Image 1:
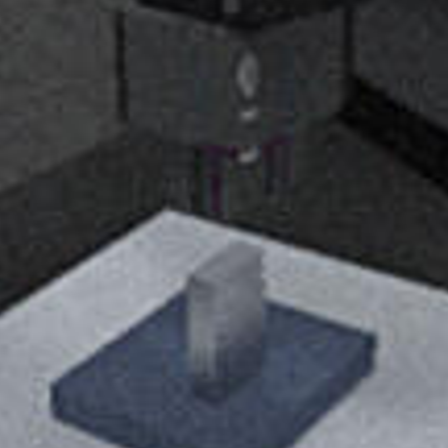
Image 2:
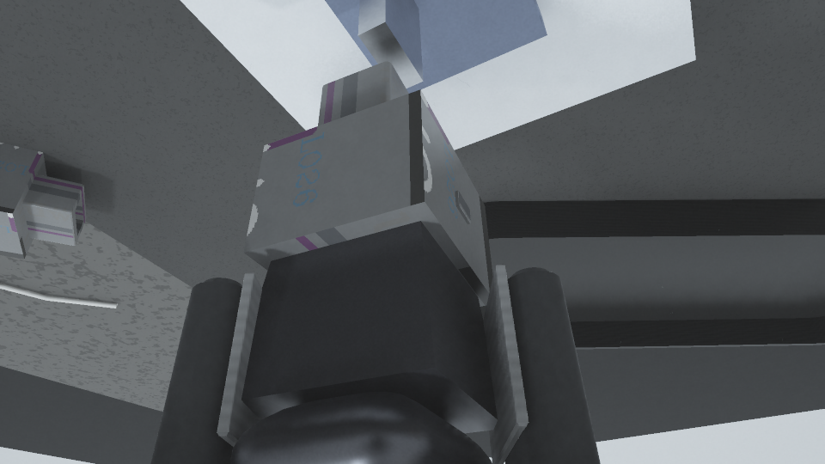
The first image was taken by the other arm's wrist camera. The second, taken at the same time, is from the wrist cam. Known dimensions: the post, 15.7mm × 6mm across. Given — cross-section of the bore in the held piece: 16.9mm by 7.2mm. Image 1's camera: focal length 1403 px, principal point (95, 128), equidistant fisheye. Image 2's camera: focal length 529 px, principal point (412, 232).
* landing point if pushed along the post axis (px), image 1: (238, 262)
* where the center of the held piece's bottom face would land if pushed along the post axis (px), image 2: (384, 66)
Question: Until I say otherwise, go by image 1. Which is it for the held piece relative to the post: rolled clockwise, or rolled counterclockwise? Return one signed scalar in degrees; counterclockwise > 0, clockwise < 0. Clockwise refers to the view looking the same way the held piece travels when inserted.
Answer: -4
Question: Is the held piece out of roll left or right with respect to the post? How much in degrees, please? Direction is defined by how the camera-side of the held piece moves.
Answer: left, 4 degrees
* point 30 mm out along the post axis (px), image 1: (222, 105)
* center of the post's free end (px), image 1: (226, 261)
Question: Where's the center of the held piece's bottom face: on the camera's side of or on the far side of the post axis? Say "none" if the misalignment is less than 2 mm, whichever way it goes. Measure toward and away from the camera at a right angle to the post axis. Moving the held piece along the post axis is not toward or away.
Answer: none
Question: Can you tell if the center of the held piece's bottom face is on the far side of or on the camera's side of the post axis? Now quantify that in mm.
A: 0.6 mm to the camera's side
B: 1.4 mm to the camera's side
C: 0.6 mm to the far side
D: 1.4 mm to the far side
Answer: A
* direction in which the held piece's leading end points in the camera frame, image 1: [0.05, 0.91, 0.40]
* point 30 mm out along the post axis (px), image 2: (393, 174)
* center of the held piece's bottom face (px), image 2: (384, 117)
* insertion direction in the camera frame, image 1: [0.06, 0.92, 0.40]
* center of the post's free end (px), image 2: (392, 59)
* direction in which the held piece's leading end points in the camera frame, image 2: [-0.02, -0.83, 0.56]
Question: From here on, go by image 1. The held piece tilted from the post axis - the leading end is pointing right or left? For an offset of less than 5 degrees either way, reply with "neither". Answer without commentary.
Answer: neither
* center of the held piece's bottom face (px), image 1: (237, 188)
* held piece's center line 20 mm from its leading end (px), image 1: (236, 80)
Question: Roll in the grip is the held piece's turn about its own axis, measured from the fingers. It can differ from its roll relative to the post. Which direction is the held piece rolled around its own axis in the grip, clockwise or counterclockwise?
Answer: counterclockwise
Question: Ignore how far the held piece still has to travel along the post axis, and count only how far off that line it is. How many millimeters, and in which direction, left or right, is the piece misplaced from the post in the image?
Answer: 2.2 mm, right
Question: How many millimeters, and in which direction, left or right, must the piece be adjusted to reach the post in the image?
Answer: 2.2 mm, left
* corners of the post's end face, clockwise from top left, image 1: (186, 275), (236, 239), (264, 247), (214, 284)
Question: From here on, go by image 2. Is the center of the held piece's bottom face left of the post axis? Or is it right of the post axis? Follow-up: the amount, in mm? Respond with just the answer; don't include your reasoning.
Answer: left, 1.5 mm
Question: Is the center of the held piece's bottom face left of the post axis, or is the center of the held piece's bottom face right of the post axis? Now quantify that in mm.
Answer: left, 1.5 mm
